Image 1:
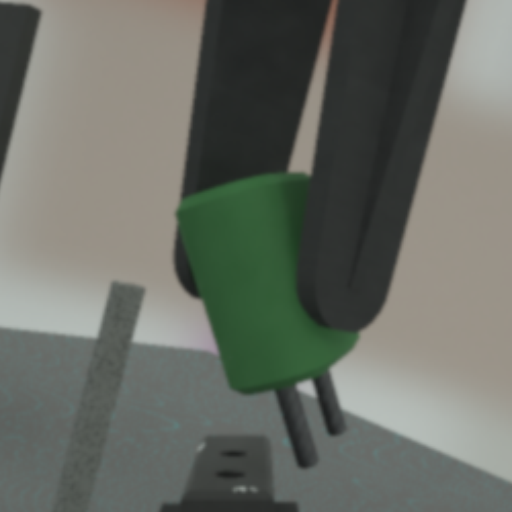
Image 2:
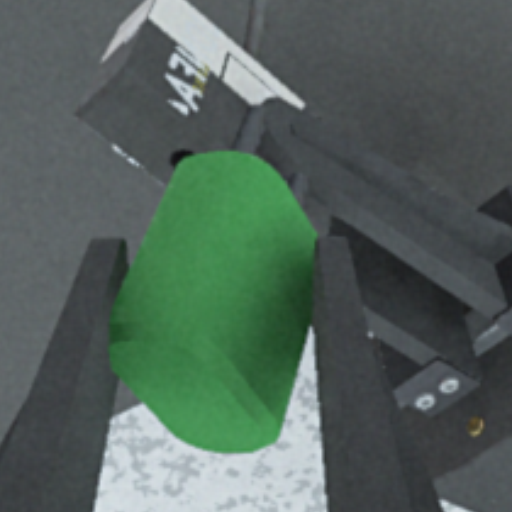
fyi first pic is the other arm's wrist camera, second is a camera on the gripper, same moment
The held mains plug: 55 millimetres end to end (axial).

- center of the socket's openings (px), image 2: x=219, y=191
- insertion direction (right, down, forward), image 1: [-0.03, 1.00, 0.08]
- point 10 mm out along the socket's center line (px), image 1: x=233, y=413
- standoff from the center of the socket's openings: 3.0 mm

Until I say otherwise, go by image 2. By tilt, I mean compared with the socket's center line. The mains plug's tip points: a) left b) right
b

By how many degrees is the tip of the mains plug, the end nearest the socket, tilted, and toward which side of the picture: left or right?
7.6° to the right

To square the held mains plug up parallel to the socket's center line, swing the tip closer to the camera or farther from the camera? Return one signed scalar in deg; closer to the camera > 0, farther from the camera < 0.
-16.4
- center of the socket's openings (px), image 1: x=232, y=463
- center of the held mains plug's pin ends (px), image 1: x=324, y=448

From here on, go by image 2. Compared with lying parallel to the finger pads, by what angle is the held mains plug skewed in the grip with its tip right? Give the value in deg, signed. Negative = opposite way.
15.7

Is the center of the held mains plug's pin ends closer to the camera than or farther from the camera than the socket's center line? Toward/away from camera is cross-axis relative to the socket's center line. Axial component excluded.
closer

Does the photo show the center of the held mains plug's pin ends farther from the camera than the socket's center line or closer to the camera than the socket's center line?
closer

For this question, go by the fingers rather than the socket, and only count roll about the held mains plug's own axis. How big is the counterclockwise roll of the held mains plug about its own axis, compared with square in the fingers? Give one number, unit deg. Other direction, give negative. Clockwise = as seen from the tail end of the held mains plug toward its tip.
27.4
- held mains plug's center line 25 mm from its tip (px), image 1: x=289, y=331
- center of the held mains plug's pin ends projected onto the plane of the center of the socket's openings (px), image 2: x=281, y=137
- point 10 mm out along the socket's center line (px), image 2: x=212, y=221
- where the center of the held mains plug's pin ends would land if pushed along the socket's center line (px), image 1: x=323, y=463
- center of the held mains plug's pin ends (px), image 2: x=280, y=145

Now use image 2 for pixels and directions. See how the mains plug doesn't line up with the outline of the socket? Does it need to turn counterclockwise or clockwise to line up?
counterclockwise

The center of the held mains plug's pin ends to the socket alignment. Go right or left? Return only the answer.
left
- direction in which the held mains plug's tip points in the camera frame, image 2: [0.22, -0.66, 0.72]
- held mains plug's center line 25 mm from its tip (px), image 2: x=243, y=247

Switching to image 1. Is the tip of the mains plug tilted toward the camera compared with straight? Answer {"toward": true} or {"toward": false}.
{"toward": false}
